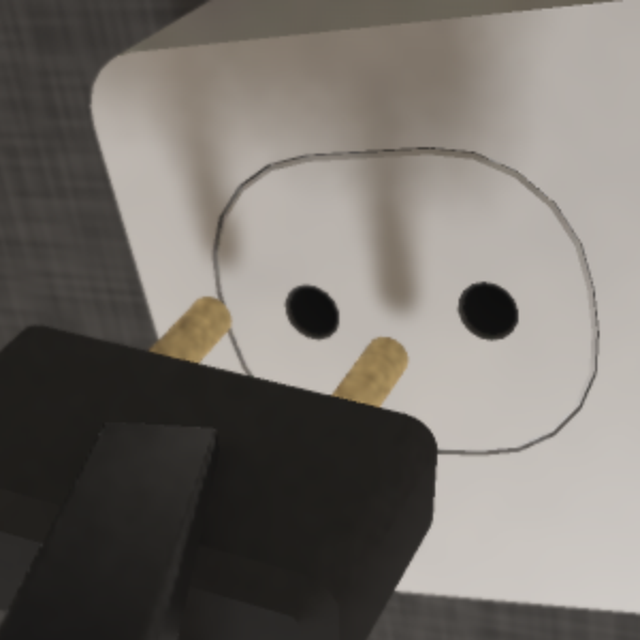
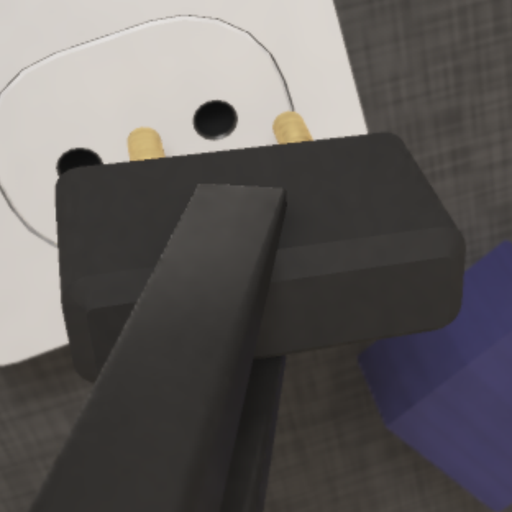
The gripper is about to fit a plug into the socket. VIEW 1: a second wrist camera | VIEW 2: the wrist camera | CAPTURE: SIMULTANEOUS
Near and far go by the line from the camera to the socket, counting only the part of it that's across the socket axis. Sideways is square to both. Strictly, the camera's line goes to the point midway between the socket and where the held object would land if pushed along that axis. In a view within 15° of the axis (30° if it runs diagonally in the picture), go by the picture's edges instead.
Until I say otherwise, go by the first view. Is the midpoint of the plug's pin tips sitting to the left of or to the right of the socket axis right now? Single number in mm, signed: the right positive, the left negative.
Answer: -5.8
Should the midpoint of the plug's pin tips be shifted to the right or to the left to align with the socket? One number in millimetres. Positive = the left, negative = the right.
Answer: -5.8
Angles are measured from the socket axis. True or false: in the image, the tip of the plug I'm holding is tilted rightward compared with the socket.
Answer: False
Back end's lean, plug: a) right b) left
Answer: a
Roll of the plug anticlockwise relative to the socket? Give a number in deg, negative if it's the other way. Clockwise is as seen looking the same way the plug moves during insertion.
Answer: -14
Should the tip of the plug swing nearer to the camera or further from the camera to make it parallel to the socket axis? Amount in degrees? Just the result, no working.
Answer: further, 1 degree
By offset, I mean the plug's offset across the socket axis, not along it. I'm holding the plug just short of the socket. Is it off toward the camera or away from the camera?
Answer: It's off away from the camera.
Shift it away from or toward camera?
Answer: Toward
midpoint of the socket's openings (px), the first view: (397,312)
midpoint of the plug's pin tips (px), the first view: (300,333)
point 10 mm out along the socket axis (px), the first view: (357,359)
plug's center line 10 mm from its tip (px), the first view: (258,385)
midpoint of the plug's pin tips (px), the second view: (217,132)
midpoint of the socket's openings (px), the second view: (148,143)
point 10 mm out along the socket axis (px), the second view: (158,182)
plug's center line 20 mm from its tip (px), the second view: (242,208)
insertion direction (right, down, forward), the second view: [-0.30, -0.60, 0.75]
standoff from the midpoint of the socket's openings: 3.8 mm
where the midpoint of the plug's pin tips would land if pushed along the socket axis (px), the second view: (212,118)
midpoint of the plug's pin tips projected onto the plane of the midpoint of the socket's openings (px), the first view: (316,316)
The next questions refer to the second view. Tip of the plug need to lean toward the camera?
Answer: Yes
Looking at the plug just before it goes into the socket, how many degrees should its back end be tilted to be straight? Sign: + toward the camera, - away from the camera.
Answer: -2°
